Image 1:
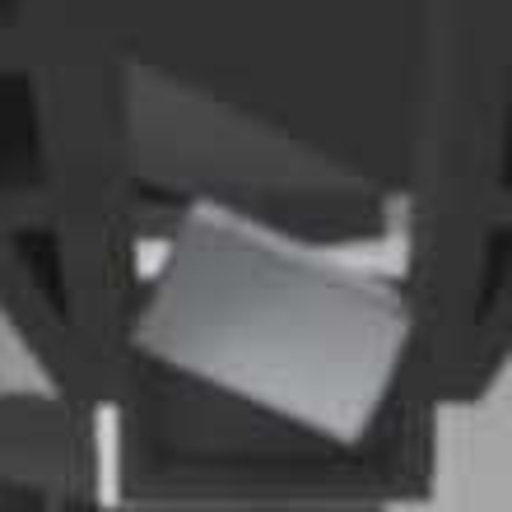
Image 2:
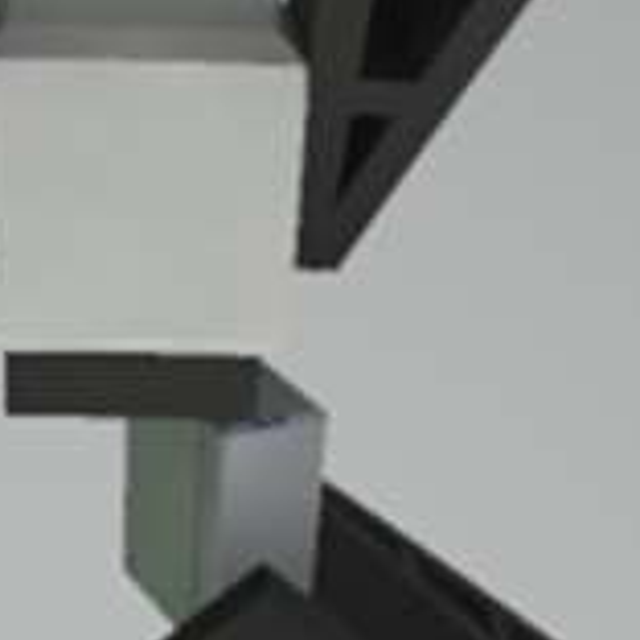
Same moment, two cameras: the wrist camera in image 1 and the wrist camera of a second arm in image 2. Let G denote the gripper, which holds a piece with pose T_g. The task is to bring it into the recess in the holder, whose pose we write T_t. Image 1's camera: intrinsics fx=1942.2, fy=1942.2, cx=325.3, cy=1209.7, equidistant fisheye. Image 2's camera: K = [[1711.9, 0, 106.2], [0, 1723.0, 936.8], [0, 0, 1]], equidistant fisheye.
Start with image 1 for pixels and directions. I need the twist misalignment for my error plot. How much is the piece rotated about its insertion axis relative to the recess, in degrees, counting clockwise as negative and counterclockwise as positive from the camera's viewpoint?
-26°
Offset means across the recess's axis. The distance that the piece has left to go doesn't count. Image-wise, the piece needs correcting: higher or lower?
Lower
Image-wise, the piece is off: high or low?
High
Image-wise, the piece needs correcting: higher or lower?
Lower
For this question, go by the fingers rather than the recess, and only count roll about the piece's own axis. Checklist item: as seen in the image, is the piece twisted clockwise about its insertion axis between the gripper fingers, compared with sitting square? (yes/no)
Yes
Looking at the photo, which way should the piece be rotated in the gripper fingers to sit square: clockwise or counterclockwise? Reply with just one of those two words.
counterclockwise
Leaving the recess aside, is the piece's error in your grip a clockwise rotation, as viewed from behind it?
Yes
